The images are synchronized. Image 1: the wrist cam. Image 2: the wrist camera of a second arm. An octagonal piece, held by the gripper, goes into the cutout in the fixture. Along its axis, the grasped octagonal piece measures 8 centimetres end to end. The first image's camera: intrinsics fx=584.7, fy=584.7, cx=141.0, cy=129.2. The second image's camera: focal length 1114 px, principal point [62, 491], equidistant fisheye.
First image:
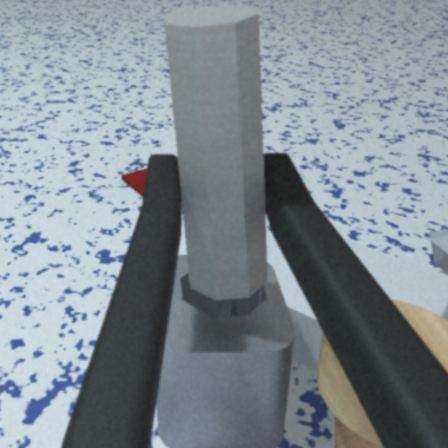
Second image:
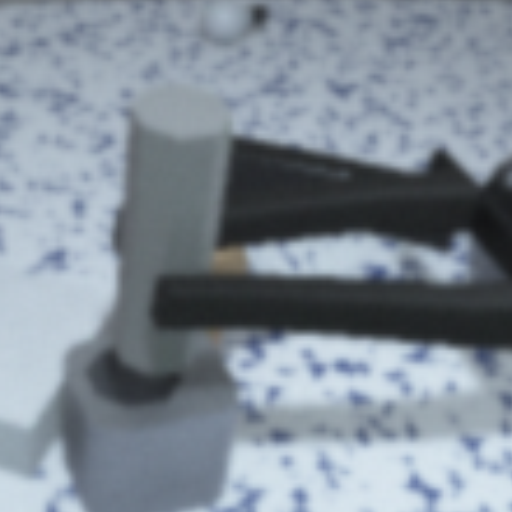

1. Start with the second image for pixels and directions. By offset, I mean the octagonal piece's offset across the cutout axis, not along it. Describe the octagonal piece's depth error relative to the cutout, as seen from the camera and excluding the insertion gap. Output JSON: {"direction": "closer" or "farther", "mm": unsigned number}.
{"direction": "farther", "mm": 2.4}

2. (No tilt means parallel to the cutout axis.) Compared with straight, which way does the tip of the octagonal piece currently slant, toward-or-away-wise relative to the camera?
Away from the camera

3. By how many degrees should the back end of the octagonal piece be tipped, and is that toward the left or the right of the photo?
2°, toward the left.

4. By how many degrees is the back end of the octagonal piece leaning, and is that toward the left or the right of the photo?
2°, toward the right.

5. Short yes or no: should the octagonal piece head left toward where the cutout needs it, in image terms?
Yes

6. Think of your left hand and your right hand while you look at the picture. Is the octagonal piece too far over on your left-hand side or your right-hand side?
It's too far over on the right-hand side.

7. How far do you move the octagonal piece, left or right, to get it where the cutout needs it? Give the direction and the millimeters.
5.6 mm left
